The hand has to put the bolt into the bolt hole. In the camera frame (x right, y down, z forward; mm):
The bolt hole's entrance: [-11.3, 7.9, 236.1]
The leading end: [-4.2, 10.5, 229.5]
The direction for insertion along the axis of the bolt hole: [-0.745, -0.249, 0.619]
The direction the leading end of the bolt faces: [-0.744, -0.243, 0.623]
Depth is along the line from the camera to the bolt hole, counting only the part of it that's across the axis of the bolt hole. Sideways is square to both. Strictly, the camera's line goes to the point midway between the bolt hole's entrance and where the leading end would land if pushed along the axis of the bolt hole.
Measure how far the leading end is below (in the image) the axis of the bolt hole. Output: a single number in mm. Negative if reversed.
0.2
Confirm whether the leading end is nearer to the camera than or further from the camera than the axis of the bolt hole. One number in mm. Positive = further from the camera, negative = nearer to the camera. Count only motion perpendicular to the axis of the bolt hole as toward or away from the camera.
-0.4
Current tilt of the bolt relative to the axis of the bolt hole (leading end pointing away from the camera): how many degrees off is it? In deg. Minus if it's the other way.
0
